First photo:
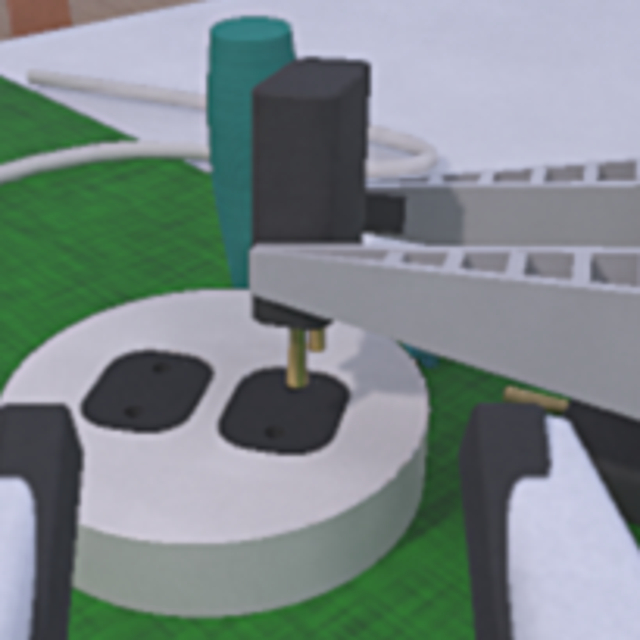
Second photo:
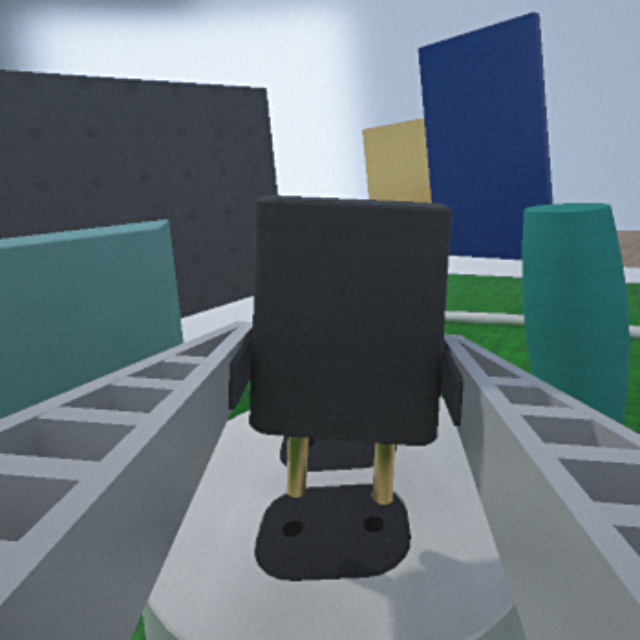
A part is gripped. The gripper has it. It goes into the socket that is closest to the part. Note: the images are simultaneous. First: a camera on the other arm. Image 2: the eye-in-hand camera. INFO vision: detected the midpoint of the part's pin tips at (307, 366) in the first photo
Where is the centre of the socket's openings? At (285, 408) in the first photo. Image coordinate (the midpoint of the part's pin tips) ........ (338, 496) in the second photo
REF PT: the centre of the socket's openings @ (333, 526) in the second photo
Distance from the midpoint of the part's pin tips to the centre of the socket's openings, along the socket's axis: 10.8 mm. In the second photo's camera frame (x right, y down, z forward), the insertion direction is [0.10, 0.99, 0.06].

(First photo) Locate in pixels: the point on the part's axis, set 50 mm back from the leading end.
(313, 149)
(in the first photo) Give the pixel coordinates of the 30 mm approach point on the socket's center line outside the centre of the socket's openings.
(282, 297)
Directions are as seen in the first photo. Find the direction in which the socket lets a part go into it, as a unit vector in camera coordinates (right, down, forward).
[0.03, 0.80, 0.60]
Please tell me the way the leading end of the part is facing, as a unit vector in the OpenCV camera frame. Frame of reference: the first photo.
[-0.01, 0.87, 0.49]
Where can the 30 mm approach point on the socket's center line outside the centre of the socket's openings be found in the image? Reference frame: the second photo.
(319, 401)
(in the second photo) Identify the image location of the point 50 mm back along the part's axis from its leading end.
(350, 272)
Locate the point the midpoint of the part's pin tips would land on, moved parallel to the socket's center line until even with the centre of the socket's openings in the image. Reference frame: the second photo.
(343, 542)
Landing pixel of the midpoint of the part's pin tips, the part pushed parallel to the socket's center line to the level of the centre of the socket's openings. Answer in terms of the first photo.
(307, 405)
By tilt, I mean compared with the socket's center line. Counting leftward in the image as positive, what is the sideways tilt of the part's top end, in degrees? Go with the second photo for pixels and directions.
-8°
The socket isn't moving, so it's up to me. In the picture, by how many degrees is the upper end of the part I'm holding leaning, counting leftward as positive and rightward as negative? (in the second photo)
-8°
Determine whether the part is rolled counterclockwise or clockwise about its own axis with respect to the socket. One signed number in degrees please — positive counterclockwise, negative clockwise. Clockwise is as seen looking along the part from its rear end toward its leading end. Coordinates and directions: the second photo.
0
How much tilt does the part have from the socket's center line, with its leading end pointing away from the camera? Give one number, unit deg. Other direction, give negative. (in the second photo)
1
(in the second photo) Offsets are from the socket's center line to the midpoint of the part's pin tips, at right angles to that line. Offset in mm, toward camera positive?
5.1 mm
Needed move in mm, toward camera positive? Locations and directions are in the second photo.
-5.1 mm
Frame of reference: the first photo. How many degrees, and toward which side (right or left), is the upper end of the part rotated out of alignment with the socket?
2° to the right
